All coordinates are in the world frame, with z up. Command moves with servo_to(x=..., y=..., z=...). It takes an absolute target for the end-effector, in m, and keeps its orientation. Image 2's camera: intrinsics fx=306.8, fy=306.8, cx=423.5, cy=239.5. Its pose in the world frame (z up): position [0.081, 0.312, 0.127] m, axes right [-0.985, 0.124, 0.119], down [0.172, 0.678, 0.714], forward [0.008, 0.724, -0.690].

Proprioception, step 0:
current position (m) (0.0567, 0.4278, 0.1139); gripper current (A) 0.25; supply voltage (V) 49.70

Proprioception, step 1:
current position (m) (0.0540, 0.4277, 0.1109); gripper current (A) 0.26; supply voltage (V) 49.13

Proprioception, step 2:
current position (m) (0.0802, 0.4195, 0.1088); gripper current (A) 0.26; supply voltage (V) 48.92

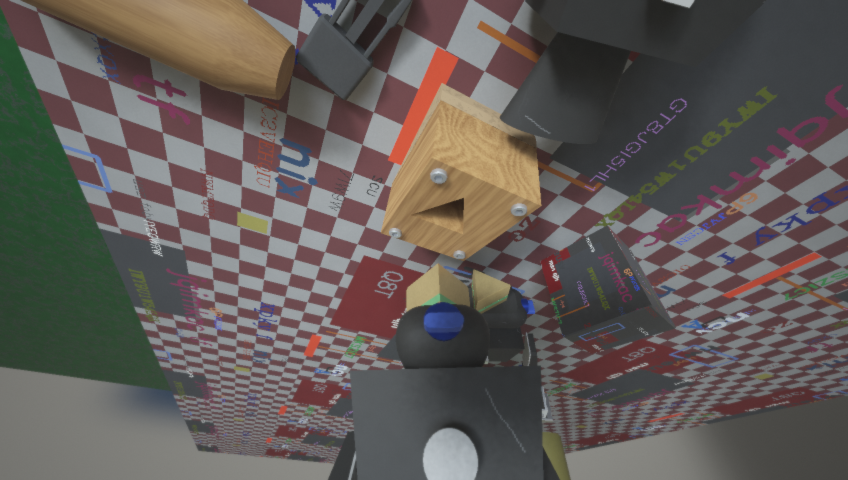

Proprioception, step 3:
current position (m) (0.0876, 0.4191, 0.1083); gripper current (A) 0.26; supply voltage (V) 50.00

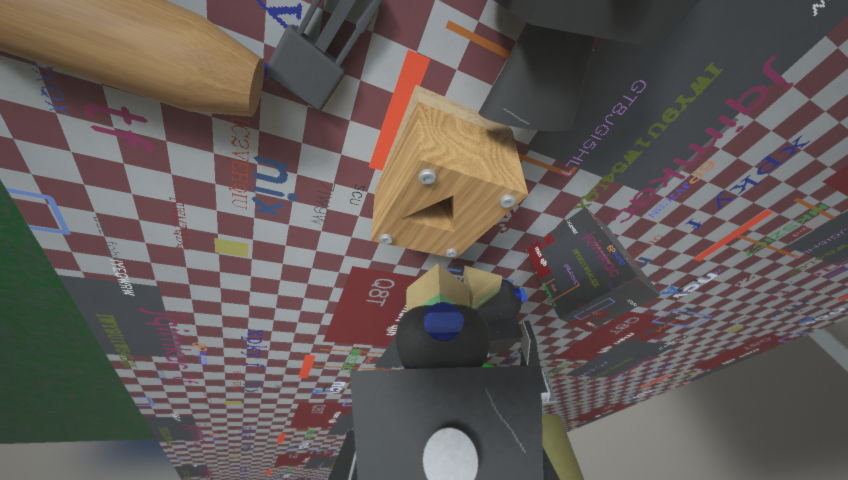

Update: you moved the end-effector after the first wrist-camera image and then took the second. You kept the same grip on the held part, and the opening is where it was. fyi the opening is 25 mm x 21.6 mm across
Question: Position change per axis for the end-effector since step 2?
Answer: (0.0074, -0.0004, -0.0005)

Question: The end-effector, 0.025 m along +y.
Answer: servo_to(x=0.0876, y=0.4441, z=0.1083)
